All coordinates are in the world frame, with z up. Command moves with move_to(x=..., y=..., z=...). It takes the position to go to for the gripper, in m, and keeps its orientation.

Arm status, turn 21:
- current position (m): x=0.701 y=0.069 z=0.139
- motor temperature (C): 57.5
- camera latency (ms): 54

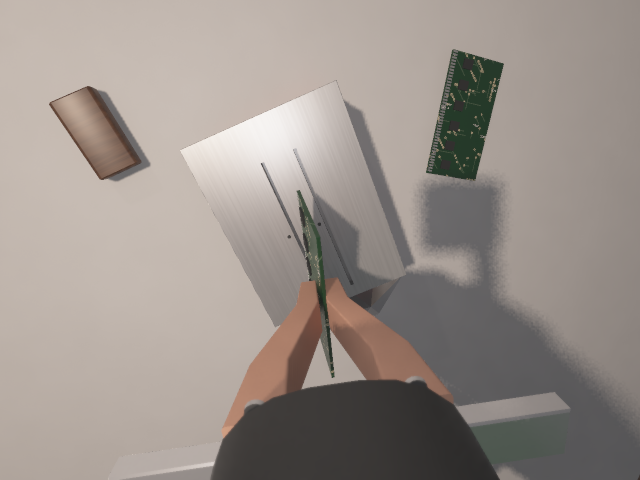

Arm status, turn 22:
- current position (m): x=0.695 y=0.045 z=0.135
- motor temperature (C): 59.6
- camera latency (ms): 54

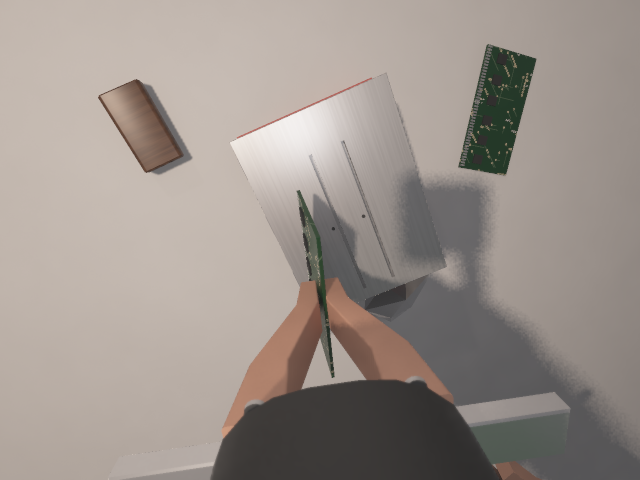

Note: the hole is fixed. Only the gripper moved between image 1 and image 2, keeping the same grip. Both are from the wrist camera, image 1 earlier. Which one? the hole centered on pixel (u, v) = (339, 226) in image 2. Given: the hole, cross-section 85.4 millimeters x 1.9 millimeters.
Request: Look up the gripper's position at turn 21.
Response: x=0.701 y=0.069 z=0.139

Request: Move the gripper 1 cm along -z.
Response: move_to(x=0.695, y=0.045, z=0.125)
